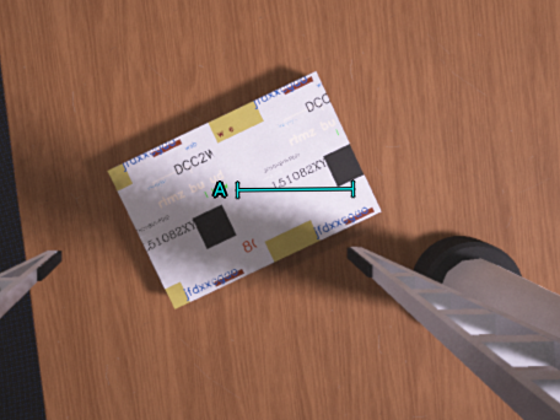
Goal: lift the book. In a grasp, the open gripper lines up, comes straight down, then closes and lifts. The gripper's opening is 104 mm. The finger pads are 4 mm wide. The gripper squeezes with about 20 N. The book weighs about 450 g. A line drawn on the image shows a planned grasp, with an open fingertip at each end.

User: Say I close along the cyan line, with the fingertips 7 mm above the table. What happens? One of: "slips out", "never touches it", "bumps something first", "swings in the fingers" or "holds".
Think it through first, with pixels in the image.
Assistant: Open fingertips: [237, 190] and [353, 188]
Way in: a finger hits the book at [360, 194].
Answer: bumps something first
